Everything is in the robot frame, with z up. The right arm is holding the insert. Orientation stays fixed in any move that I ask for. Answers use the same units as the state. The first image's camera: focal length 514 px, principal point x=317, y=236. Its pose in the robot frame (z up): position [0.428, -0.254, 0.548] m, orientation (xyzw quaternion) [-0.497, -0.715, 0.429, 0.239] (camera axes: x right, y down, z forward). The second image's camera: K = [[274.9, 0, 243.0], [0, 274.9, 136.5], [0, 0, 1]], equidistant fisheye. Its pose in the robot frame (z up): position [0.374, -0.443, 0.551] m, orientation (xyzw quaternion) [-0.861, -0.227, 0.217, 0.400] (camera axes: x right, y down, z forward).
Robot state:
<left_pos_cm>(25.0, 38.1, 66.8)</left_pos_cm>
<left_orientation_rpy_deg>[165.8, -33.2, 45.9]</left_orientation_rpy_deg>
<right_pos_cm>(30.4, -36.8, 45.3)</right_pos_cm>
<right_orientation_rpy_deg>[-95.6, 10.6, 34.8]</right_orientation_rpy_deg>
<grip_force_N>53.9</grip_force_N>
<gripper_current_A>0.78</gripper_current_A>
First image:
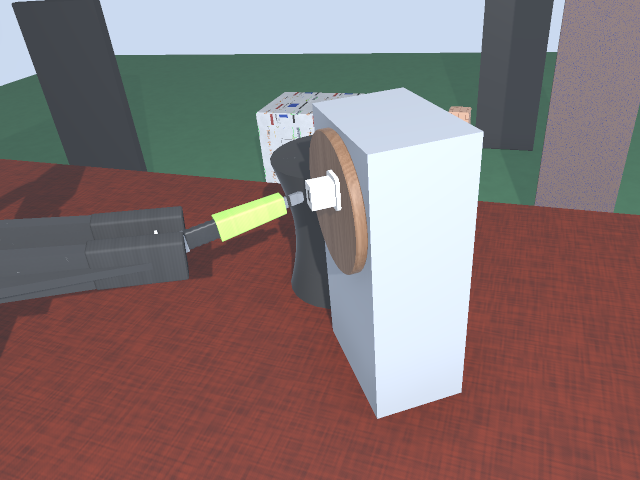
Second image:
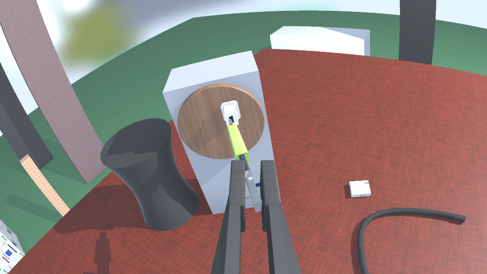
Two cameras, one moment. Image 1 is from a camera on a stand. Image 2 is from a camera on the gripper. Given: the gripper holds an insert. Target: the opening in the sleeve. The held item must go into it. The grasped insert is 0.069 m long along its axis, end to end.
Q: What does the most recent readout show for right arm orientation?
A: [-95.6, 10.6, 34.8]
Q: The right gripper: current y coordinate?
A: -36.8 cm
